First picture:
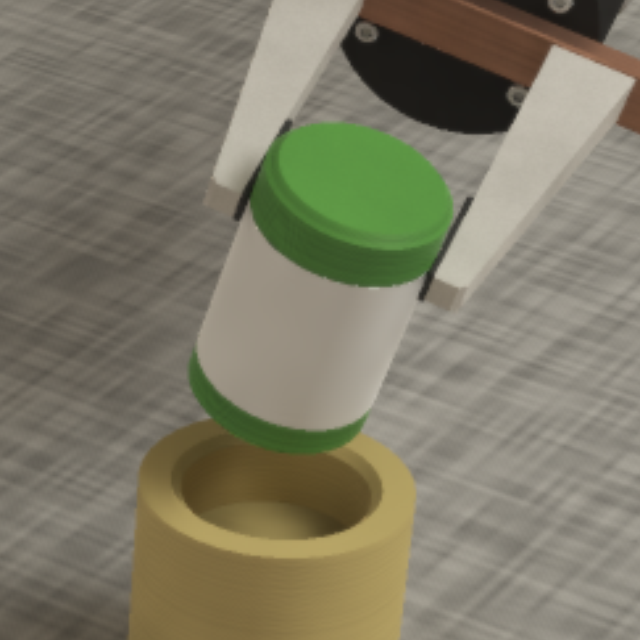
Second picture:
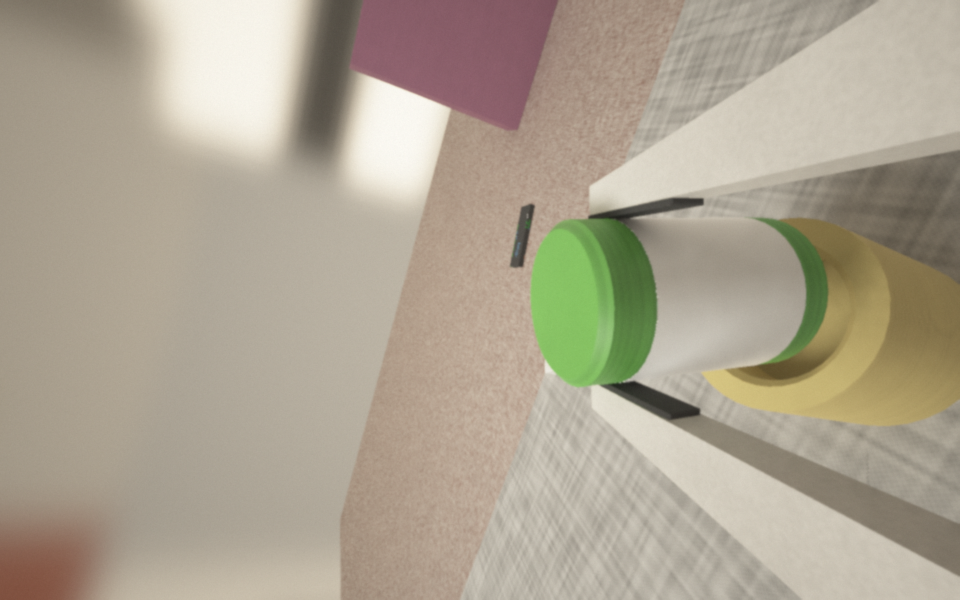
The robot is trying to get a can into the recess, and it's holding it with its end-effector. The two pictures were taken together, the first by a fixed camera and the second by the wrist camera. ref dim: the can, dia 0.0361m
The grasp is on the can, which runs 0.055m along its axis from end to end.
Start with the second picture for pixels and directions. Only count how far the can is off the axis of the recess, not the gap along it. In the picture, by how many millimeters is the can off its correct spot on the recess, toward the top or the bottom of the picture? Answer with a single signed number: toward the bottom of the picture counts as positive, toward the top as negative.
-4.8 mm

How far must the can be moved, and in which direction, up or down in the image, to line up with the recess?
4.8 mm down

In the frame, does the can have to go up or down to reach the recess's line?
It has to go down in the frame.

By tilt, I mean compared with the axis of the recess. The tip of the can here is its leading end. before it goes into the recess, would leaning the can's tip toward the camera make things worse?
yes

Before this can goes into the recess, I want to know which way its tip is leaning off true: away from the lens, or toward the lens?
Toward the lens

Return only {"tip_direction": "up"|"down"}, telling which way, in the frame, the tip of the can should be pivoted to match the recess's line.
{"tip_direction": "down"}

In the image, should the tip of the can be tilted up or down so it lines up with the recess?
down

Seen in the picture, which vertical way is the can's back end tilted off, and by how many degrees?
Down, 16°

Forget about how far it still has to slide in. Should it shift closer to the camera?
No

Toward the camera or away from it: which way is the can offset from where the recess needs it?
Toward
